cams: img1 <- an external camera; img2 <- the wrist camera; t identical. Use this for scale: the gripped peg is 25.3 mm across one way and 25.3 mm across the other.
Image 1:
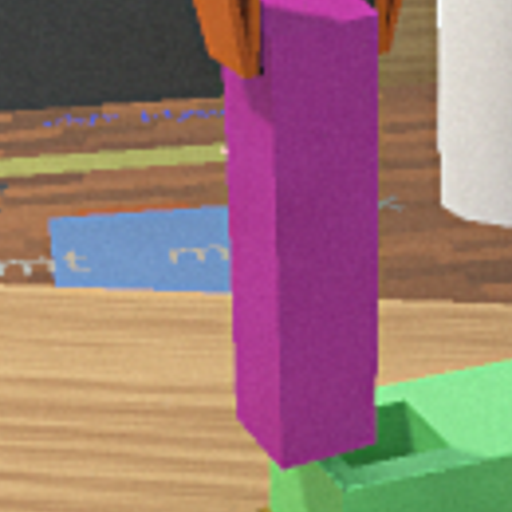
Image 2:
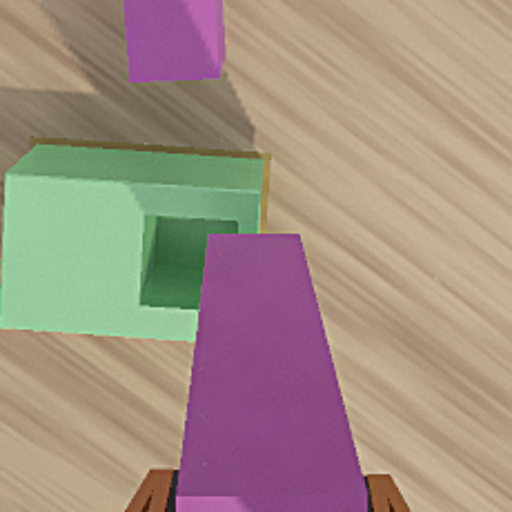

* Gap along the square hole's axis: 4.3 mm
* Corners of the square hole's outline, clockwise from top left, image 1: (306, 420), (404, 400), (451, 446), (350, 468)
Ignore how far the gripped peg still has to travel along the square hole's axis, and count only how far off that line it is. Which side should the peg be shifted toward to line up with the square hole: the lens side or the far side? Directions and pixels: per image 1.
the far side
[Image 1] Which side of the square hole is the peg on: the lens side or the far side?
the lens side
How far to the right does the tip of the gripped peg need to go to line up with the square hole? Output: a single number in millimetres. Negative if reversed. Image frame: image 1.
17.5
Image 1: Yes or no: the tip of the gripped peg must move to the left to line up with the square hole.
No
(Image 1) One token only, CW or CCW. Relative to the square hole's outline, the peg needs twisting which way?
CW
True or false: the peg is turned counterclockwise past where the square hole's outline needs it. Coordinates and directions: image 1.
True
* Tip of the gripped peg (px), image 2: (253, 279)
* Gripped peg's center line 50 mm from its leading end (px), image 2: (258, 368)
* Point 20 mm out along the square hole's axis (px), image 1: (378, 359)
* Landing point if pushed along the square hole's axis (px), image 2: (253, 272)
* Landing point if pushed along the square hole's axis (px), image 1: (306, 446)
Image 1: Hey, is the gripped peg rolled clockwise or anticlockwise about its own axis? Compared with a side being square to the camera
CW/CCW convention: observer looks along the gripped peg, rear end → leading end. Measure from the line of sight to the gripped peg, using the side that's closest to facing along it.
Anticlockwise
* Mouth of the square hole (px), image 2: (188, 263)
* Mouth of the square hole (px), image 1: (378, 433)
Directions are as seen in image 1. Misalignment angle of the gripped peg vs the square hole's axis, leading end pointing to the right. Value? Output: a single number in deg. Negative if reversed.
0.2
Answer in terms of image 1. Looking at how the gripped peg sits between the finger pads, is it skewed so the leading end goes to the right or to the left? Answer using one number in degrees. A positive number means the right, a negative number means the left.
3.1
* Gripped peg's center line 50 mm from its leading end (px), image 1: (302, 247)
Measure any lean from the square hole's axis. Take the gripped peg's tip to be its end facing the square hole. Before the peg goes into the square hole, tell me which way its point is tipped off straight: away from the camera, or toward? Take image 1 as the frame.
Away
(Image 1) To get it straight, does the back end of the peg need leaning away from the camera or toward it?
Away from the camera
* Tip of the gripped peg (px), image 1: (306, 430)
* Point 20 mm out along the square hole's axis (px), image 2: (179, 298)
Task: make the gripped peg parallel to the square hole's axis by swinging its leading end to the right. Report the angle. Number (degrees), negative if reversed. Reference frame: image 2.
2.2
